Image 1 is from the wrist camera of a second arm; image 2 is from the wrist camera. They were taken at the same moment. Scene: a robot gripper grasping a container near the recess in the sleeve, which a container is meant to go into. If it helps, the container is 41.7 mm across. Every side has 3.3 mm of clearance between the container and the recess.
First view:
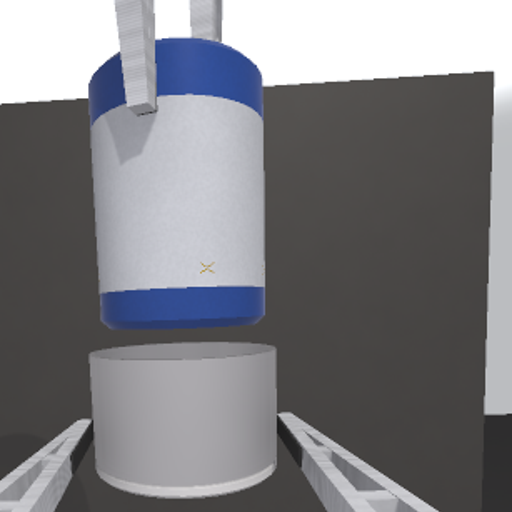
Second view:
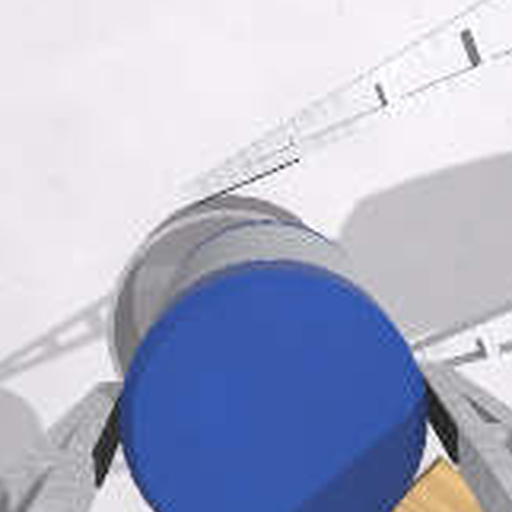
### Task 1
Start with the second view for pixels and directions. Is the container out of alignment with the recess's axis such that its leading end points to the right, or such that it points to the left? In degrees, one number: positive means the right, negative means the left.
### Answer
0
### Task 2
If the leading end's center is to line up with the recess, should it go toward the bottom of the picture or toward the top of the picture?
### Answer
Down
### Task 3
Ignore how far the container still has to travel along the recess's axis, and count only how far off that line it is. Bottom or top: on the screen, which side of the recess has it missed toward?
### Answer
top
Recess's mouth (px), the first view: (182, 349)
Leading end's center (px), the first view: (182, 325)
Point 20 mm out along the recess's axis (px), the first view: (179, 276)
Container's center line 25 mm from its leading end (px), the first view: (179, 225)
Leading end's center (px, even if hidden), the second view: (266, 322)
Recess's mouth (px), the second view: (229, 331)
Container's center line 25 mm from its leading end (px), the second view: (269, 357)
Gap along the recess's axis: 7.0 mm
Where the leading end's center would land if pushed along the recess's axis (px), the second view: (266, 314)
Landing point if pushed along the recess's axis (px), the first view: (183, 352)
